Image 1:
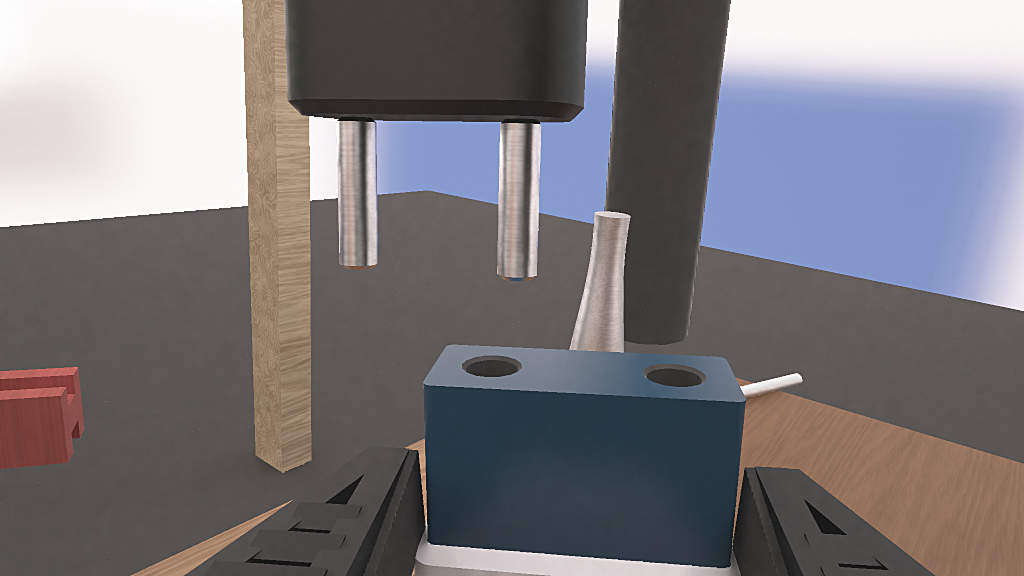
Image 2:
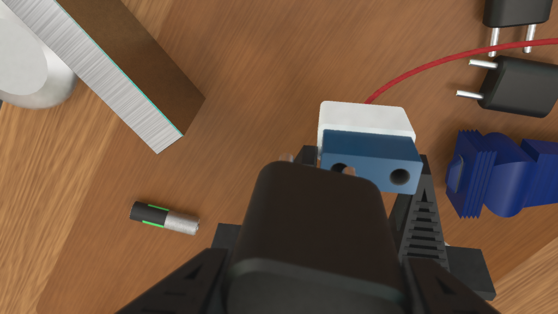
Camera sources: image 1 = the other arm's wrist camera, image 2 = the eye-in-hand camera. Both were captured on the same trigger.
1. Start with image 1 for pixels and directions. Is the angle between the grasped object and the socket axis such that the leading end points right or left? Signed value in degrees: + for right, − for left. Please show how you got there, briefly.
Leading end at (435, 272)
20 mm back along its center line: (436, 89)
If it were straight, that would be at (431, 88)
The difference has a component of 3.7 px right
At about 9.39 px/mm, that's 3.7 / 9.39 = 0.4 mm
Its rear end leans asin(0.4 / 20) = 1° that way, so its leading end points left
Answer: -1

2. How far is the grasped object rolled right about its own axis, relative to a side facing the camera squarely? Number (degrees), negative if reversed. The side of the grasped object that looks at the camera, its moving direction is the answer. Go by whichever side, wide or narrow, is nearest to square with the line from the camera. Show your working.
Across its leading end, its midline runs from (342, 266) to (535, 279)
Square to the camera, that would run from (330, 272) to (537, 273)
So it's rolled about 21° left
Answer: -21

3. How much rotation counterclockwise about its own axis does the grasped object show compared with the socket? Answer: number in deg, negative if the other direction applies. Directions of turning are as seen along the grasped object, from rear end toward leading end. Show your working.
Across its leading end, its midline runs from (342, 266) to (535, 279)
Matched to the socket, that would run from (336, 268) to (537, 277)
So it's rolled about 8° clockwise
Answer: -8

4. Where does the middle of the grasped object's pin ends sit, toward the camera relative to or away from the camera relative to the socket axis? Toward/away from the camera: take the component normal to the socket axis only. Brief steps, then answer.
Image 1: leading end at (435, 272), socket at (581, 370)
Image 2: leading end at (317, 165), socket at (369, 174)
Let g be the gap along the axis, d the offset away from image 1's camera, and s the offset to the right in image 1
s ≈ -15.9 mm
In image 1 it looks 10.2 mm out along the axis: 0.93 g + 0.36 d + 0.04 s = 10.2
In image 2 it looks -4.9 mm out along the axis: 0.53 g - 0.84 d + 0.15 s = -4.9
Solving: g = 8.4 mm, d = 8.3 mm
Answer: away

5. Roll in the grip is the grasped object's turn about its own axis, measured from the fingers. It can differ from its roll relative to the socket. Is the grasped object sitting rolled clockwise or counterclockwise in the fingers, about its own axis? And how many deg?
clockwise, 12°

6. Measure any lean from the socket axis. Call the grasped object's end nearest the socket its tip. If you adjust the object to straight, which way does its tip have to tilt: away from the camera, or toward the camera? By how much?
Away from the camera, 4 degrees

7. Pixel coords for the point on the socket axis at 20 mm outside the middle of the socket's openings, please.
(587, 177)

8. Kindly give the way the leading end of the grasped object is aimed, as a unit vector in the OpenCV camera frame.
[-0.02, 0.98, 0.19]

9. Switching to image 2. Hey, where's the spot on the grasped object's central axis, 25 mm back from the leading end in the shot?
(316, 212)

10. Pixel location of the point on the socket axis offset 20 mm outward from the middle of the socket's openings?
(376, 211)

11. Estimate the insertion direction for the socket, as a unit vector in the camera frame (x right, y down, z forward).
[0.12, -0.48, 0.87]

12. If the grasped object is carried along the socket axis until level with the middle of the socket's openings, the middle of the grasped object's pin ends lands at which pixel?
(318, 152)

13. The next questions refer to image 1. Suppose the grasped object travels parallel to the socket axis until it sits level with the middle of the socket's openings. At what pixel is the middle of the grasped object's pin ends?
(437, 343)

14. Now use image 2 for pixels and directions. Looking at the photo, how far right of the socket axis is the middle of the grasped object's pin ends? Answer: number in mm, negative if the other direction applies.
-15.4
